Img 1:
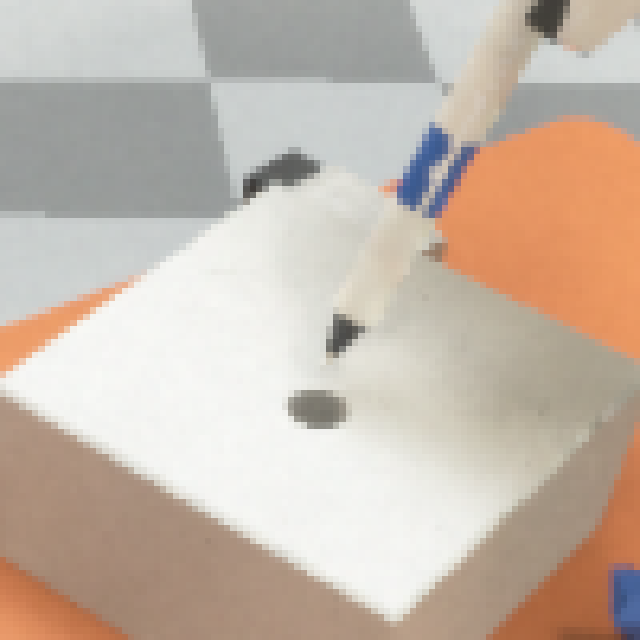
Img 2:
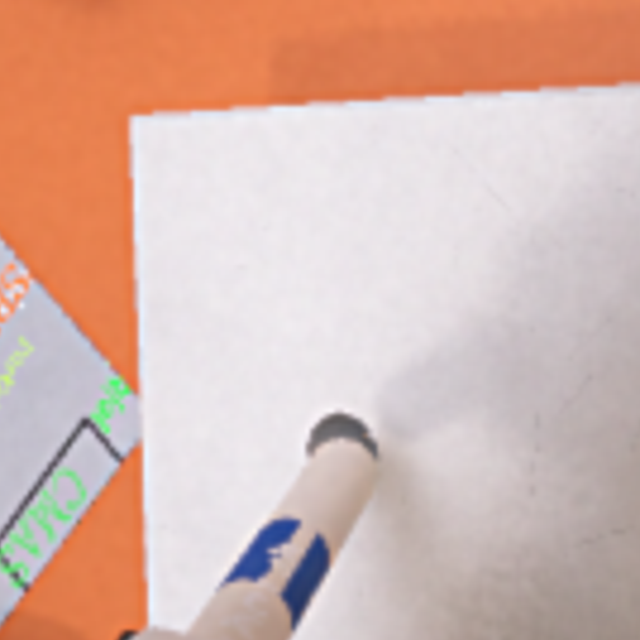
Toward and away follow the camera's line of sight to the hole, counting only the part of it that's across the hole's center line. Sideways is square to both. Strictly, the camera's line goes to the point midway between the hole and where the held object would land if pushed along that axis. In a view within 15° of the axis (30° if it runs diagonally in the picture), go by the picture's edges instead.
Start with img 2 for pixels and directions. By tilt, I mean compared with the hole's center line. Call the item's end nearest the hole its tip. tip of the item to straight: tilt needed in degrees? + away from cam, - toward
-10°
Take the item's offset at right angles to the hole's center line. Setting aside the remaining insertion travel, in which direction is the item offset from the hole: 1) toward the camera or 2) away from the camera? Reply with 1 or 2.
1
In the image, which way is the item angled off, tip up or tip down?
Tip up
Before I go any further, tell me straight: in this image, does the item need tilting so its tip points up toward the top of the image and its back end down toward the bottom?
No
